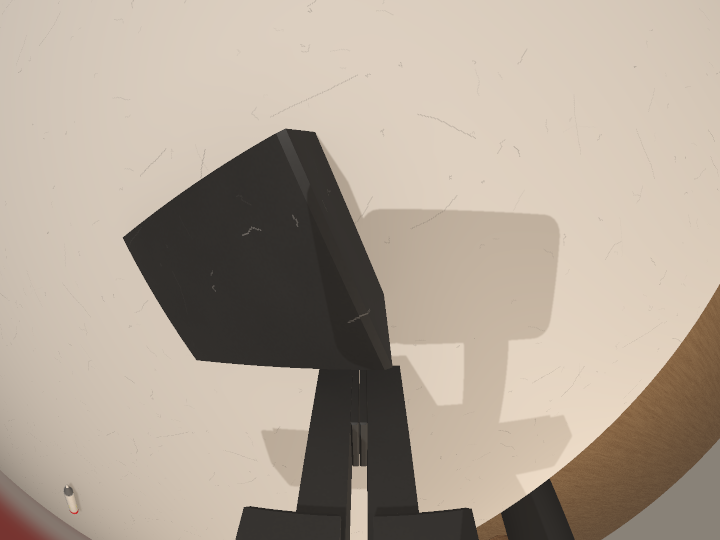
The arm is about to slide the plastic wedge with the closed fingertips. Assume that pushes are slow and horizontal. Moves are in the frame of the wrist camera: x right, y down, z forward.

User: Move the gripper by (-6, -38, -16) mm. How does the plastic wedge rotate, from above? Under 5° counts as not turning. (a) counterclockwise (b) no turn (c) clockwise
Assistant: a

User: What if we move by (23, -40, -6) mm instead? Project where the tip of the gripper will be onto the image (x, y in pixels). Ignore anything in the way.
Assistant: (430, 272)

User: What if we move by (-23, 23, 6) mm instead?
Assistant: (300, 434)

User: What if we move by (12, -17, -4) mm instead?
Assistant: (395, 341)

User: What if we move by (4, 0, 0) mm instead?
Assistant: (371, 386)
